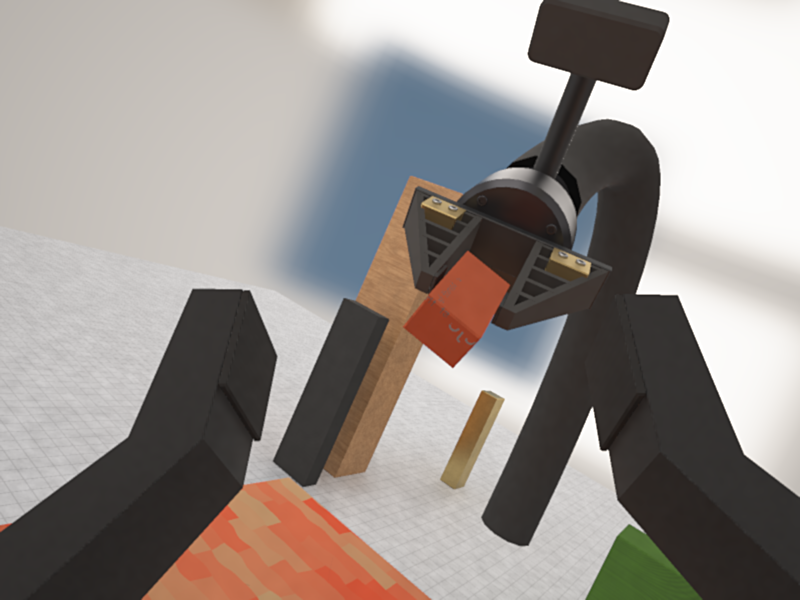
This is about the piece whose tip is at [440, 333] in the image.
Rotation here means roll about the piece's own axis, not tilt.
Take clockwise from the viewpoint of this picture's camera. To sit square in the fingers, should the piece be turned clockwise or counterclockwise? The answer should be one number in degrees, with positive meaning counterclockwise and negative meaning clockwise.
16
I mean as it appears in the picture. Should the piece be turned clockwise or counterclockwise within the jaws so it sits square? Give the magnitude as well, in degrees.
16° counterclockwise
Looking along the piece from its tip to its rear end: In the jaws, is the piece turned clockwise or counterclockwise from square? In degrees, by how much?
16° clockwise
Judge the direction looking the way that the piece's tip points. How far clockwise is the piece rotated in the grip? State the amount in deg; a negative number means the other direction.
-16
